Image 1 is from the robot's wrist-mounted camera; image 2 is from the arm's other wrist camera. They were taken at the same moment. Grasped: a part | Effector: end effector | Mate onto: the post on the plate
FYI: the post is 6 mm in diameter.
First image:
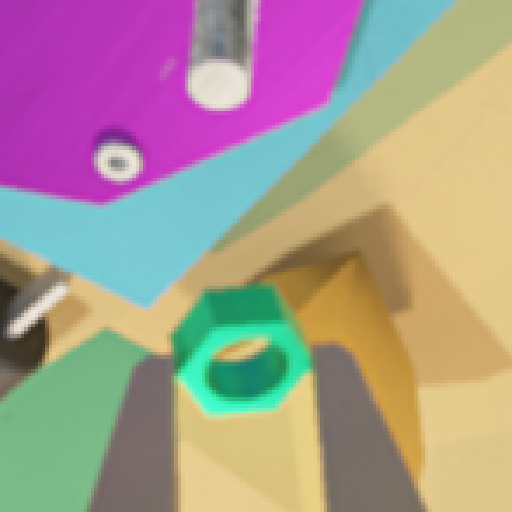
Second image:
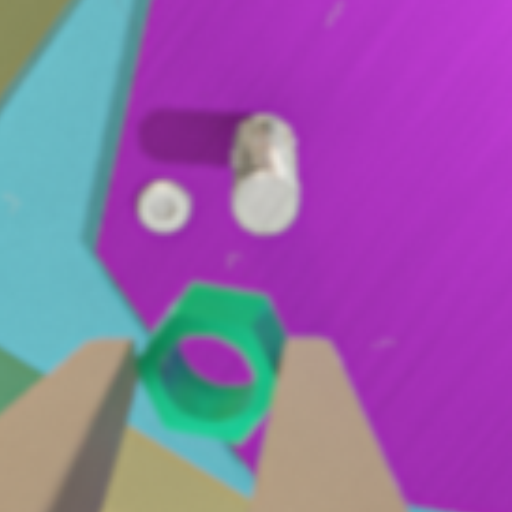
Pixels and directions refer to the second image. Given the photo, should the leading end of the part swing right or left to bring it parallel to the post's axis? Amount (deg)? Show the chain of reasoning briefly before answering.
Leading end at (226, 344)
10 mm back along its center line: (187, 415)
If it were straight, that would be at (224, 405)
The difference has a component of 36.9 px left
At about 14.84 px/mm, that's 36.9 / 14.84 = 2.5 mm
Its rear end leans asin(2.5 / 10) = 14° that way, so its leading end points right
=> 14 degrees left
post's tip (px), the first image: (218, 85)
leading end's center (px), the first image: (234, 328)
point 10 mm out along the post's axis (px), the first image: (211, 159)
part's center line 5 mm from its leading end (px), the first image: (246, 370)
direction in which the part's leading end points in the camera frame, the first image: [-0.19, -0.71, 0.68]
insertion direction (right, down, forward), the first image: [0.06, -0.78, 0.62]
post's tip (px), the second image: (265, 204)
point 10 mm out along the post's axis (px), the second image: (266, 244)
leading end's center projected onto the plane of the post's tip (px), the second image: (230, 205)
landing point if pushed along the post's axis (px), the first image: (252, 85)
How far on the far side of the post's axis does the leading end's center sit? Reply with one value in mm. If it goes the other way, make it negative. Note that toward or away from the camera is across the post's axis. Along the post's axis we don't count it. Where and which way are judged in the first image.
-0.4
